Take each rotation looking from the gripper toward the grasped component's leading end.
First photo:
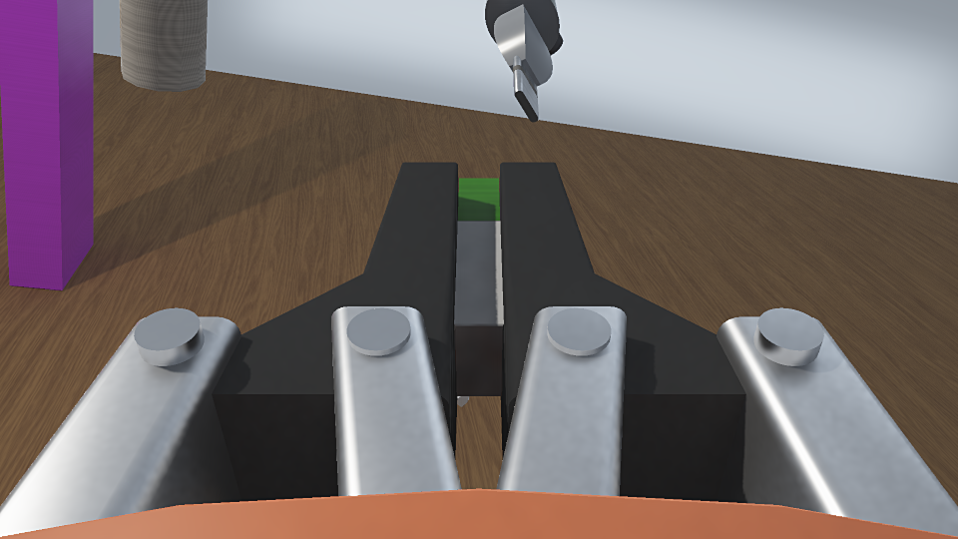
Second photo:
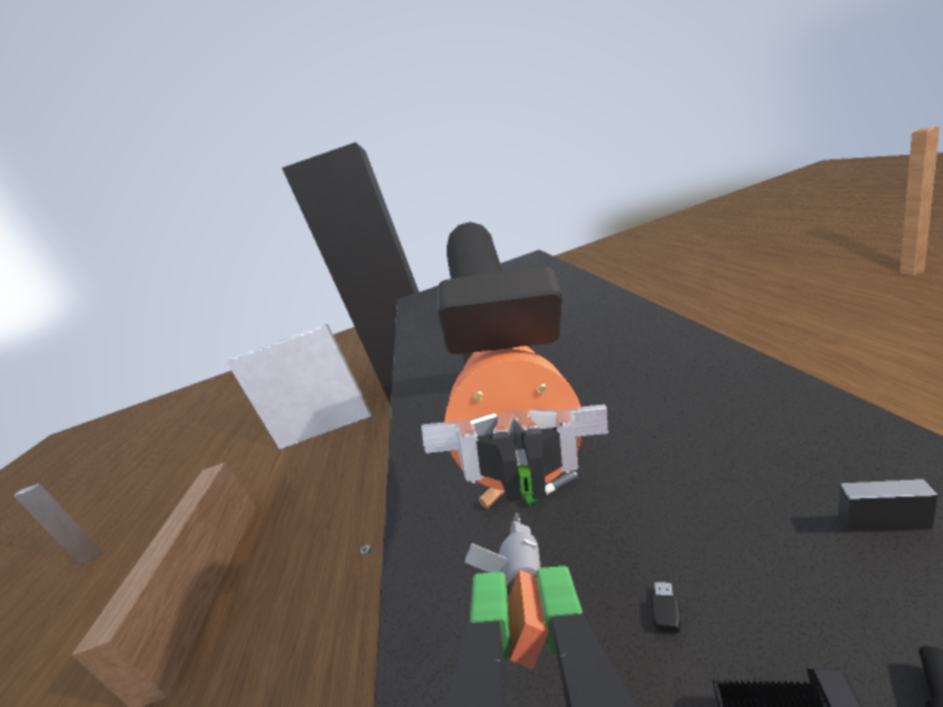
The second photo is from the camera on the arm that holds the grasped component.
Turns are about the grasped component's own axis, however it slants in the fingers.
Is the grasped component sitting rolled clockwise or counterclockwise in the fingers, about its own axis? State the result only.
Clockwise
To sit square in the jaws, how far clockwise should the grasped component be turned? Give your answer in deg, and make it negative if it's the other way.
-29
